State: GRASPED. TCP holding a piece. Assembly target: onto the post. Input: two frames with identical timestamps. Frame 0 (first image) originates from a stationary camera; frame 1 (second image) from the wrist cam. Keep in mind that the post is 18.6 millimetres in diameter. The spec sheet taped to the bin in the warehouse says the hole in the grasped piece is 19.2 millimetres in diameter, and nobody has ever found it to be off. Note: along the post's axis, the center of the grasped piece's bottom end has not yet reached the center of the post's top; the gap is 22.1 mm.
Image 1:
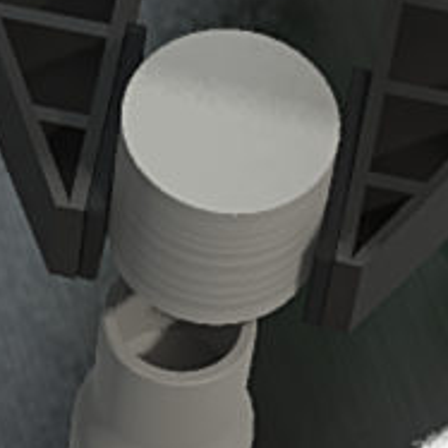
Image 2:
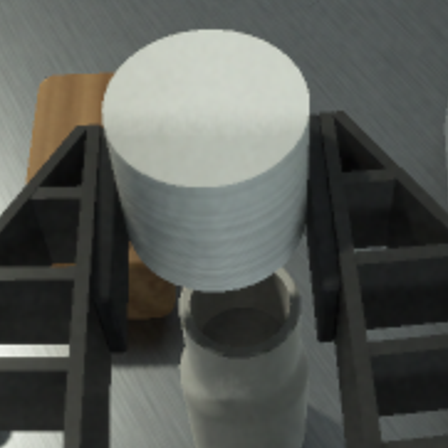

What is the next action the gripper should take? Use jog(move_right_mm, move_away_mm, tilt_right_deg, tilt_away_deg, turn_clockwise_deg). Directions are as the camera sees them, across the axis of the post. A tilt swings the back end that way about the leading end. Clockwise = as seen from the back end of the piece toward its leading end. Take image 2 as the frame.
jog(2.3, -2.0, 0, 0, 0)
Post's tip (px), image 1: (179, 317)
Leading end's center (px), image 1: (212, 235)
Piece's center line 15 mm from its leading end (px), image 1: (223, 163)
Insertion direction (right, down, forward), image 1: [-0.06, 0.43, 0.90]
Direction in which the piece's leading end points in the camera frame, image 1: [-0.06, 0.43, 0.90]
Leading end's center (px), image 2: (216, 215)
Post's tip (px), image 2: (239, 303)
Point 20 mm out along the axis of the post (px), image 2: (235, 234)
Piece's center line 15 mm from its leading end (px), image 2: (209, 148)
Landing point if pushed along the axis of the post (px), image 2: (223, 293)
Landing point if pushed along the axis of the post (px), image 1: (196, 334)
